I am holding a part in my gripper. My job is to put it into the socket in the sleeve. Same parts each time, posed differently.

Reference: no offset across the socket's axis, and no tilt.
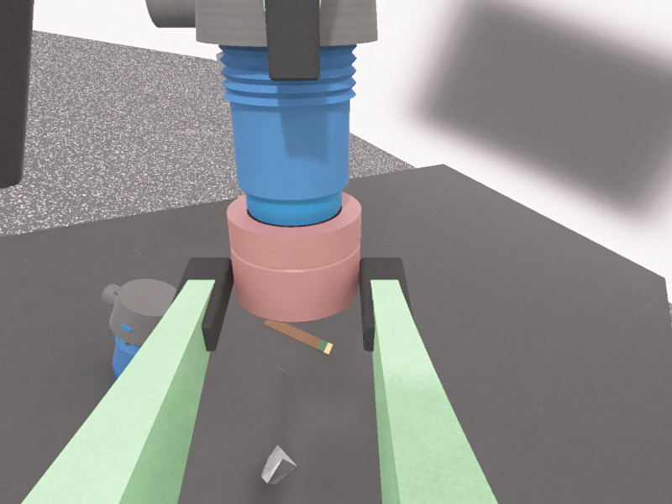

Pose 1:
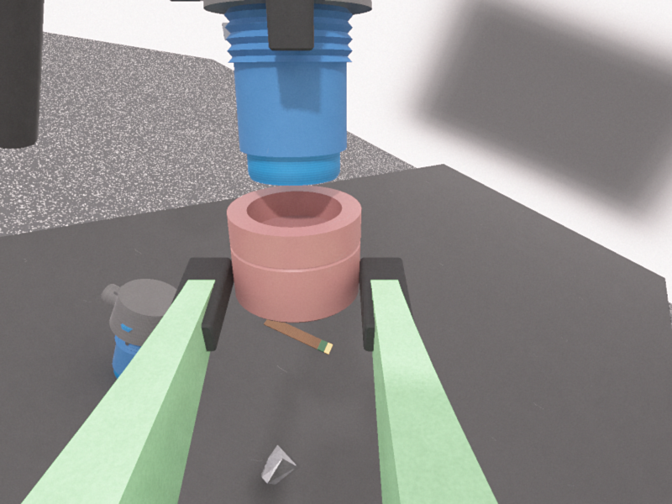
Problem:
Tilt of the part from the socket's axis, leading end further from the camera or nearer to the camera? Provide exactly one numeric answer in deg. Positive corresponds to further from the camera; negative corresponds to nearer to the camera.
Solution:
-7

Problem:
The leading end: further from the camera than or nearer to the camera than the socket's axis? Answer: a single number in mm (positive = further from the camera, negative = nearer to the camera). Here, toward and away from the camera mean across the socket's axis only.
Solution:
7.5

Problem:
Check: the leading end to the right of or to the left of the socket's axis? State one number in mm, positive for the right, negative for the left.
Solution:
0.3
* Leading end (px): (294, 176)

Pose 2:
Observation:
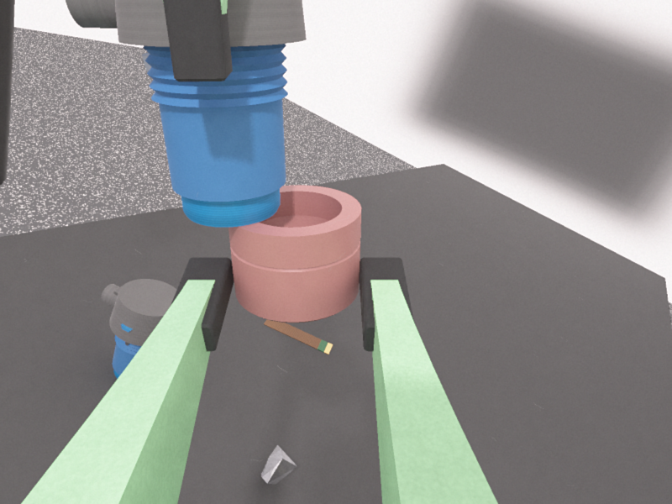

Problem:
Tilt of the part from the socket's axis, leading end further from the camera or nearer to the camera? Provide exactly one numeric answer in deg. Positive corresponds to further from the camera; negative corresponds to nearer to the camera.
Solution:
0

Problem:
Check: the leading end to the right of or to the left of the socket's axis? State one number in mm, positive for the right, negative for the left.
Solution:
-15.3
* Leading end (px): (232, 208)

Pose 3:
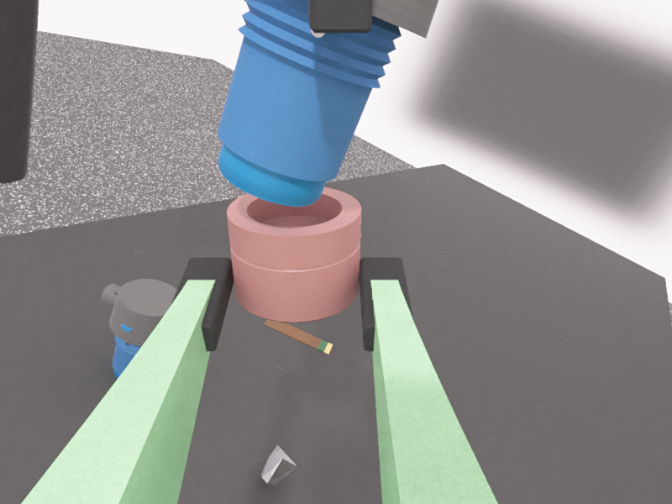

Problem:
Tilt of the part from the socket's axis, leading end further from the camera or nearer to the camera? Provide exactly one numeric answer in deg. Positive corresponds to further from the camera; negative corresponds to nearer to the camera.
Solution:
3

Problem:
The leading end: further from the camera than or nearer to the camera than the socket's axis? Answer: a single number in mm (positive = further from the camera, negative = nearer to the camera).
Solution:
-9.8

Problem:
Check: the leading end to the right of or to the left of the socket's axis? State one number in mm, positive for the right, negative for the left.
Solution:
-5.6
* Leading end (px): (269, 181)

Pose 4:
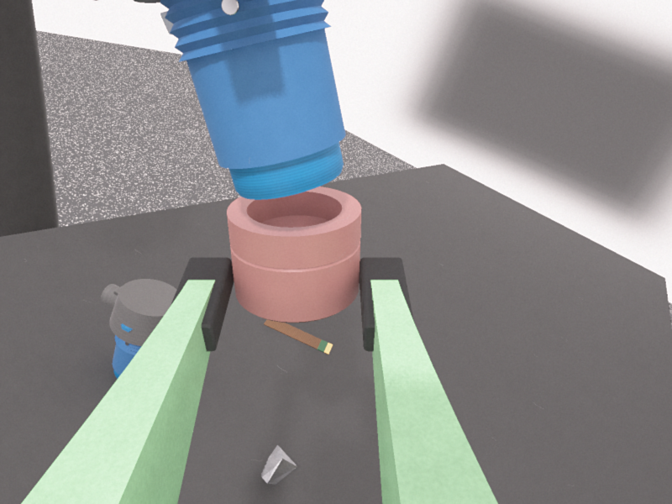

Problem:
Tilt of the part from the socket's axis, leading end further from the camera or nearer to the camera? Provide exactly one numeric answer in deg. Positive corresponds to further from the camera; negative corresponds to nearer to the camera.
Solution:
-4

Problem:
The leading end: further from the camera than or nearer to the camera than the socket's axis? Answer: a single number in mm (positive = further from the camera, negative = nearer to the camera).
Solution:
-13.9

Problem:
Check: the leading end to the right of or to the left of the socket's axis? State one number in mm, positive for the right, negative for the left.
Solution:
-0.7
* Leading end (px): (290, 180)

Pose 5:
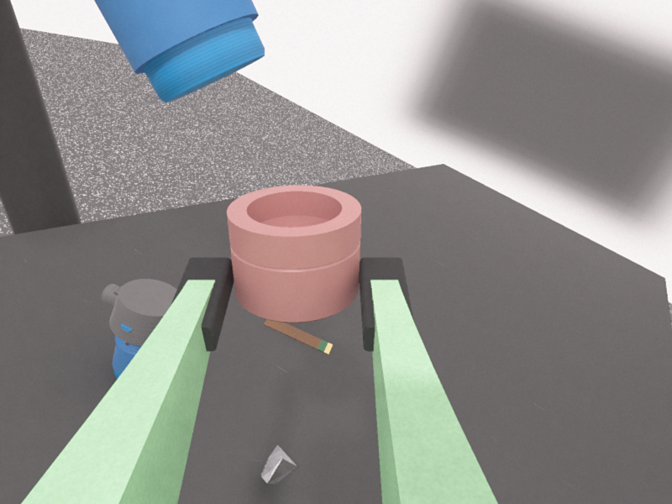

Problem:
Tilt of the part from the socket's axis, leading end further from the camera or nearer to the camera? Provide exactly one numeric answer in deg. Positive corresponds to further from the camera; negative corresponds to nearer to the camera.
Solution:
-9

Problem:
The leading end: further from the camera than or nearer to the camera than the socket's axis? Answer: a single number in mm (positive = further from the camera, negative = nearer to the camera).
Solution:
-6.7

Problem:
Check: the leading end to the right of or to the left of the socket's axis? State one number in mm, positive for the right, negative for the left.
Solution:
-15.7
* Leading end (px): (215, 79)

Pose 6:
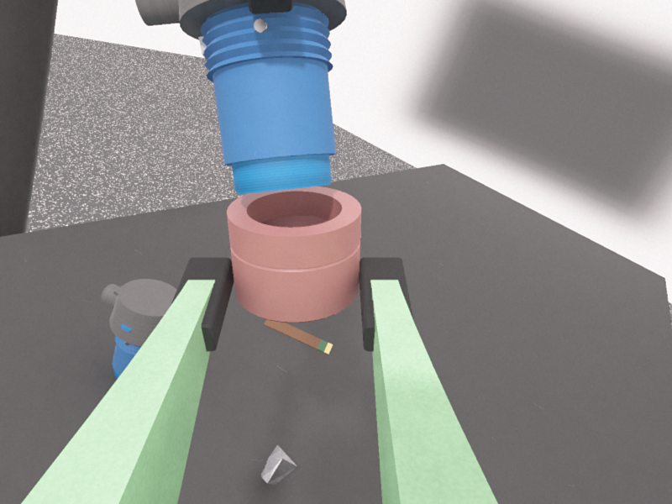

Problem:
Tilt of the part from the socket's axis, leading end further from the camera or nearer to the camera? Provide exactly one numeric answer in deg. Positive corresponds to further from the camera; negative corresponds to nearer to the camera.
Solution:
-20

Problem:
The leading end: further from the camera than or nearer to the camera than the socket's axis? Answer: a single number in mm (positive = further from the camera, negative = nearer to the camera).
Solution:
-0.6

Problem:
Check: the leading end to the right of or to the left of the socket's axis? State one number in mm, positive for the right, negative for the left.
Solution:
-2.4
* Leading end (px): (284, 189)

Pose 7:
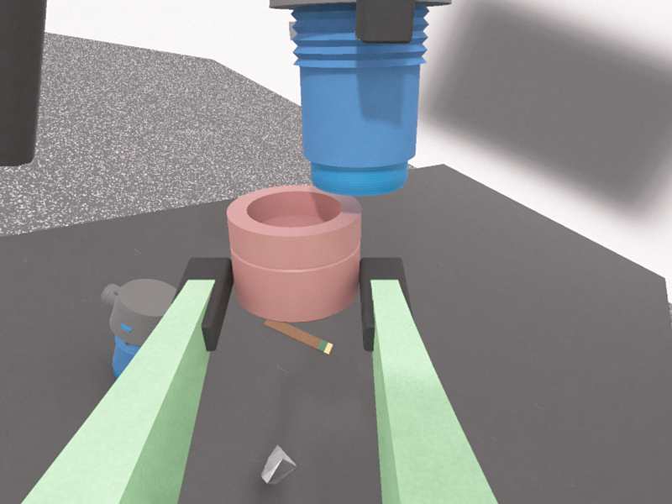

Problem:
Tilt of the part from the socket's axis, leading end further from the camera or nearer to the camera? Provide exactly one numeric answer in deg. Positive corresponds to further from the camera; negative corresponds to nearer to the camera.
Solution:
-3

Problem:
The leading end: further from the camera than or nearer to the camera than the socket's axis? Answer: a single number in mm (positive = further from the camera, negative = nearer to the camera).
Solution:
0.8

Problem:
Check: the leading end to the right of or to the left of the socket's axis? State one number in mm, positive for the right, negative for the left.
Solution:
16.1
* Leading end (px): (359, 181)
